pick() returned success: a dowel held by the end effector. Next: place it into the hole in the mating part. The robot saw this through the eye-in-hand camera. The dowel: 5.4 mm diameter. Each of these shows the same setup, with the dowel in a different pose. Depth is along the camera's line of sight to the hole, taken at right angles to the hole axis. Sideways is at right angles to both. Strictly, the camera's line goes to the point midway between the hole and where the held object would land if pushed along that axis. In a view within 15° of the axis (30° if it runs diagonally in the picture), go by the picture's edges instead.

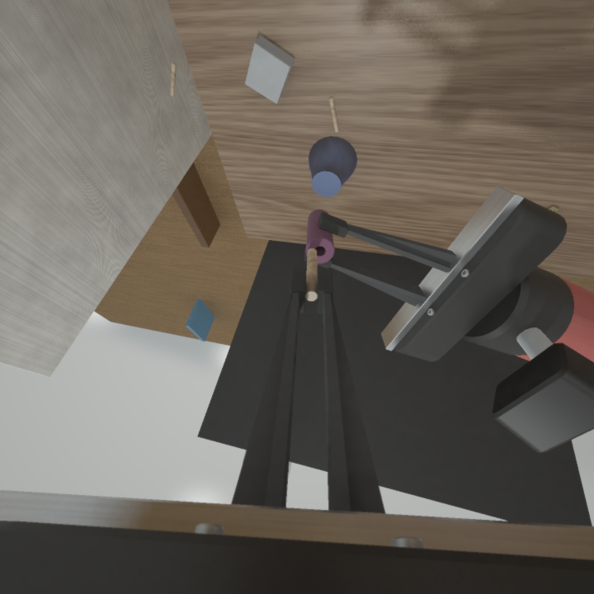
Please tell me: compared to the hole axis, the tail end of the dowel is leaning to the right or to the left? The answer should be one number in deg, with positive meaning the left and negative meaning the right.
0
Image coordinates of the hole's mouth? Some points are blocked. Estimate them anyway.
(320, 251)
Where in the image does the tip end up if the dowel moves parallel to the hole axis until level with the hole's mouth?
(312, 250)
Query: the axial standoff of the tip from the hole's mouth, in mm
2.1 mm

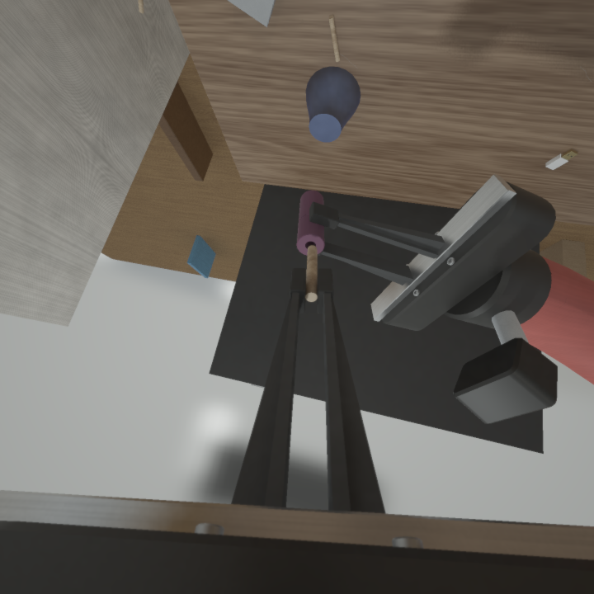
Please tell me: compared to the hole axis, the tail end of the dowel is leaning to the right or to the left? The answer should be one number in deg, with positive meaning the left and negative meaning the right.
0
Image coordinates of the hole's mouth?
(310, 245)
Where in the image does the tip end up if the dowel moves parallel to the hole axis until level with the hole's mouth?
(312, 241)
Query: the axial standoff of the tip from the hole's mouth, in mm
7.6 mm

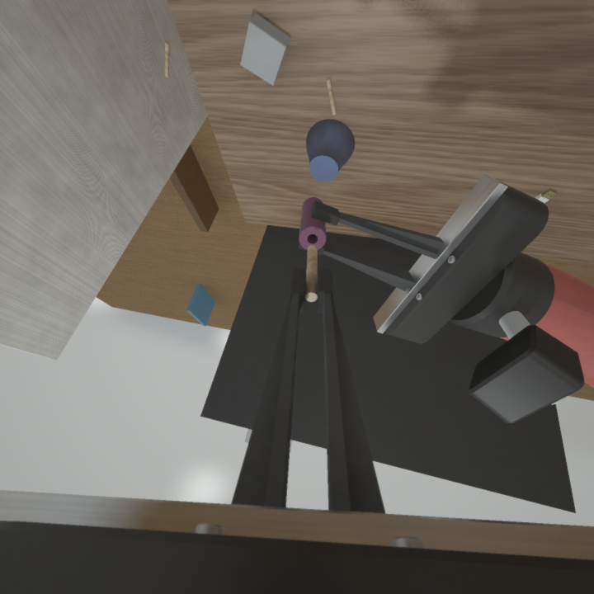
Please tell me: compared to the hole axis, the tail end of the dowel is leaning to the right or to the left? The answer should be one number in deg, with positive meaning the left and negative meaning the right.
0
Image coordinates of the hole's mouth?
(312, 239)
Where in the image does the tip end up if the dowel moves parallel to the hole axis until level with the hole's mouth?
(312, 239)
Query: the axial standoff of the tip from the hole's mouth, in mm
12.9 mm

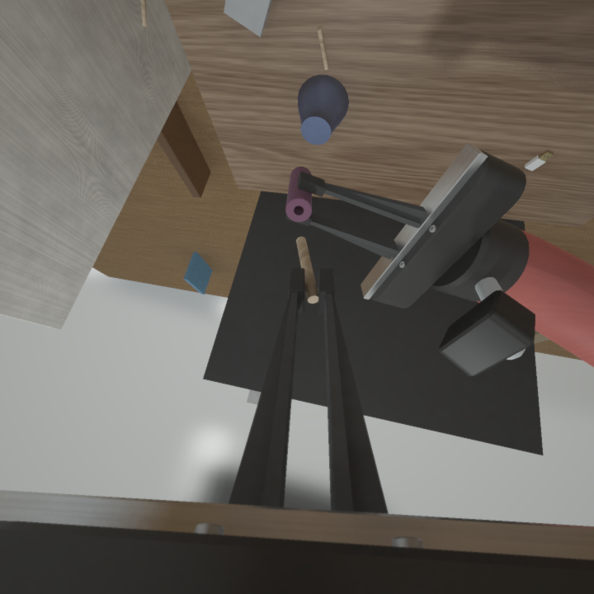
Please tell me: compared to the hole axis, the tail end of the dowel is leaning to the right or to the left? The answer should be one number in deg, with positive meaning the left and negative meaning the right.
-9
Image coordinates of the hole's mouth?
(298, 210)
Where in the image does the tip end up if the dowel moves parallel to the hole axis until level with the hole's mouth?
(302, 212)
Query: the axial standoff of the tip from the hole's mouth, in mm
30.6 mm

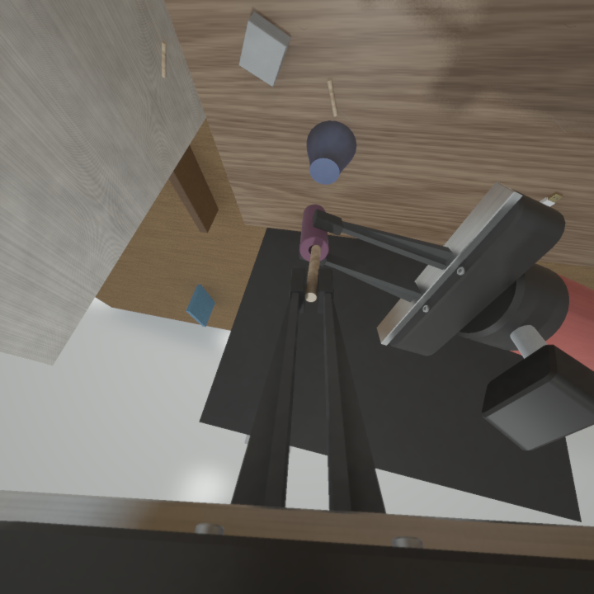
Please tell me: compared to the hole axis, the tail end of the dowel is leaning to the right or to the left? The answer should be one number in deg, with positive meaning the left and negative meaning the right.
+3
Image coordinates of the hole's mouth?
(314, 250)
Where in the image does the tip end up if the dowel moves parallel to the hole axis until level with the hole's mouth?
(316, 248)
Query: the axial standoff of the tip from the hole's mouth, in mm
0.5 mm

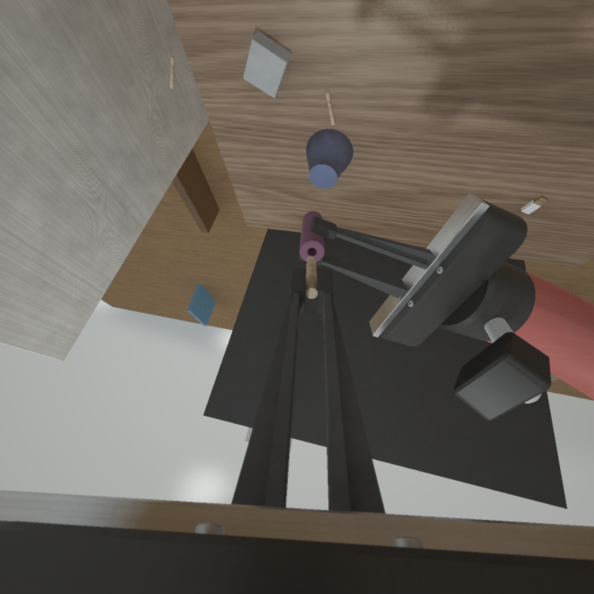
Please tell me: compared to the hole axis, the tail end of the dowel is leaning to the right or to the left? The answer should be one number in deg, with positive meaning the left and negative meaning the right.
-1
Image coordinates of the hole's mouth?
(311, 252)
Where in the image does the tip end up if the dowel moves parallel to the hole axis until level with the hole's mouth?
(311, 242)
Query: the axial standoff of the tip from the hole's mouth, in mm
22.4 mm

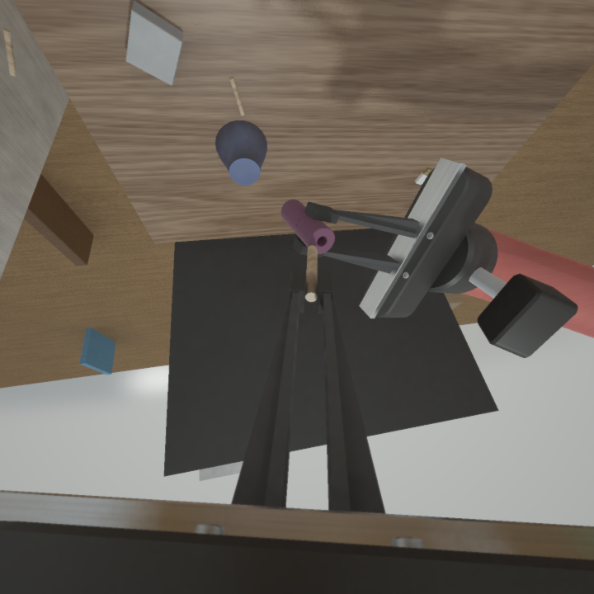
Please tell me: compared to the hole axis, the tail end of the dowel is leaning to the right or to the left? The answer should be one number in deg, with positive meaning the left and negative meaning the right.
+19
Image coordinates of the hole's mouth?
(322, 241)
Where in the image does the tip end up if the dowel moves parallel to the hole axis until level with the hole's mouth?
(311, 248)
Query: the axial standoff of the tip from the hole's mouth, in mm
1.6 mm

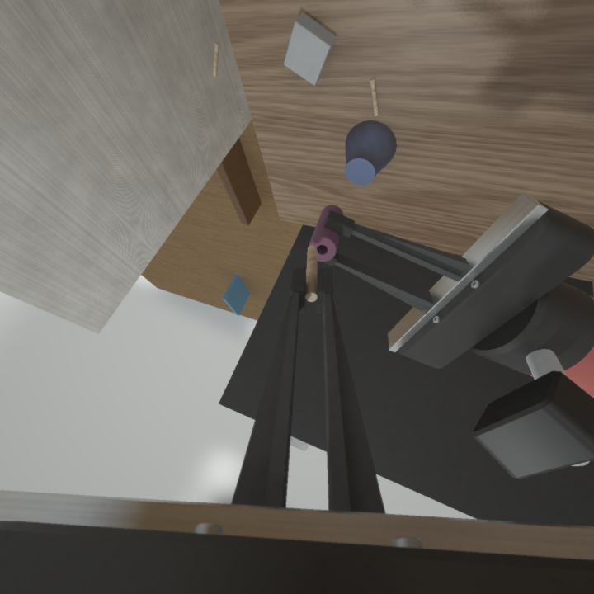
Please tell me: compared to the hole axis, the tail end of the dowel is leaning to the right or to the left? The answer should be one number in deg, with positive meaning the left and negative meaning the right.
-9
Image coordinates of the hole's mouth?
(322, 249)
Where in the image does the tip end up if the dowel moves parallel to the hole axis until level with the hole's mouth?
(313, 244)
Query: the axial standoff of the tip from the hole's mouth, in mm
5.5 mm
